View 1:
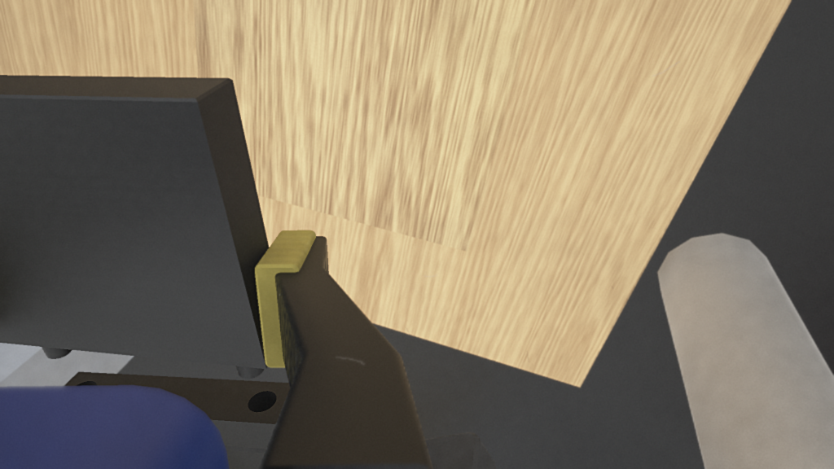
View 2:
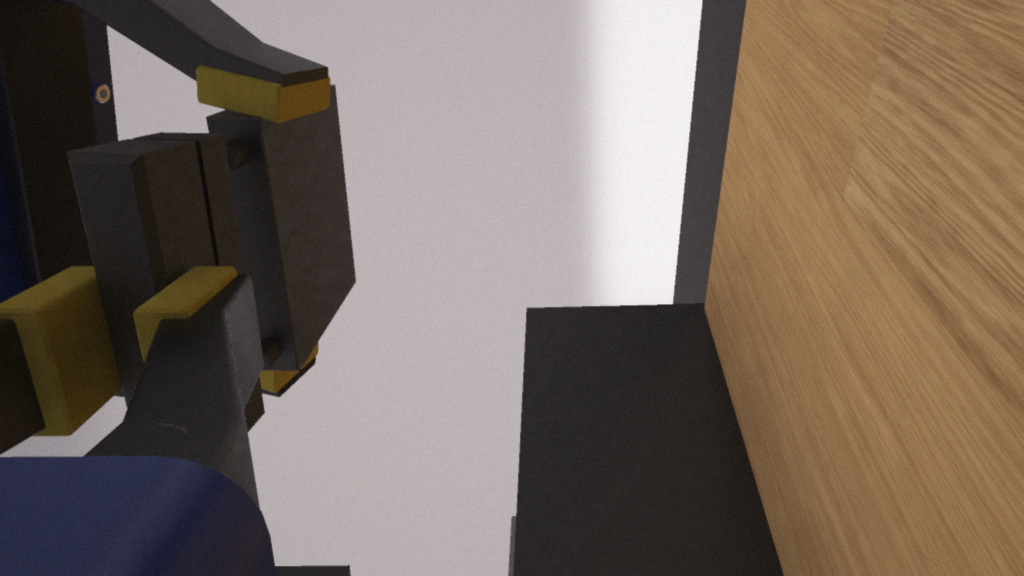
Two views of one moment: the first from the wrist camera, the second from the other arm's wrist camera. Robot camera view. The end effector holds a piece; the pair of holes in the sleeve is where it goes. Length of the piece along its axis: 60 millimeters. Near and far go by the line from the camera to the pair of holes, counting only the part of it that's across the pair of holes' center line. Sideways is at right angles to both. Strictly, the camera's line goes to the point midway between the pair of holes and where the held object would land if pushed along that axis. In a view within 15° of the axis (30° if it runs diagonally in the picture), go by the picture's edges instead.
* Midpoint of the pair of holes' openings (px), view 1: (169, 395)
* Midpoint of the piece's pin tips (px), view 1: (153, 361)
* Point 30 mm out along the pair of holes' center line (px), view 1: (122, 284)
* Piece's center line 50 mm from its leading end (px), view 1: (64, 145)
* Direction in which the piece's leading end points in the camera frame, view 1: [0.03, 0.85, 0.53]
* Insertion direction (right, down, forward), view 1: [0.09, 0.88, 0.47]
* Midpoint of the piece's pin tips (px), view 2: (242, 267)
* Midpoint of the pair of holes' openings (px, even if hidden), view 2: (216, 283)
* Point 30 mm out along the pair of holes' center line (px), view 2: (283, 239)
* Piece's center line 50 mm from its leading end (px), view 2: (317, 198)
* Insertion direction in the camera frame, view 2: [-0.10, 0.35, -0.93]
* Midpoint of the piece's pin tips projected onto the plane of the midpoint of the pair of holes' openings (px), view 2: (217, 284)
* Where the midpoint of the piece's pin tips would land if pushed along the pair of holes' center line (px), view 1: (168, 395)

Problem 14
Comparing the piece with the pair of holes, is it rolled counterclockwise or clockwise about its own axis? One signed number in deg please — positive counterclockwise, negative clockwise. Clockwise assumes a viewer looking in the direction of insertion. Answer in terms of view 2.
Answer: 0

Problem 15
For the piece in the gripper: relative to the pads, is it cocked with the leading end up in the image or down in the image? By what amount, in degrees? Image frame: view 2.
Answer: Up, 2 degrees

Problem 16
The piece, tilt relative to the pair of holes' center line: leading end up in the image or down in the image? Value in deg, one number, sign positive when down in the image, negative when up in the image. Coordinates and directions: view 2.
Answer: 5

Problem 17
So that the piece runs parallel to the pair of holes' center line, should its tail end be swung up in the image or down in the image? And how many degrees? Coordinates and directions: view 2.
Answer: Down, 5 degrees

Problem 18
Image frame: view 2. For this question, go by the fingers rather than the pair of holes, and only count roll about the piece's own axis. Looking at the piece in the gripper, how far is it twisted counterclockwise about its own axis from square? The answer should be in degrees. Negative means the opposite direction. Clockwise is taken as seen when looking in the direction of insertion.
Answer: -10

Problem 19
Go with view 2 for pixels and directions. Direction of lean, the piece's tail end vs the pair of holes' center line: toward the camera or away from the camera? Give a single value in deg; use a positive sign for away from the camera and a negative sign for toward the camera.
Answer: 1

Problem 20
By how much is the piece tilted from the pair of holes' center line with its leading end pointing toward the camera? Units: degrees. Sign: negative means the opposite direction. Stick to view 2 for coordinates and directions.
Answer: 1
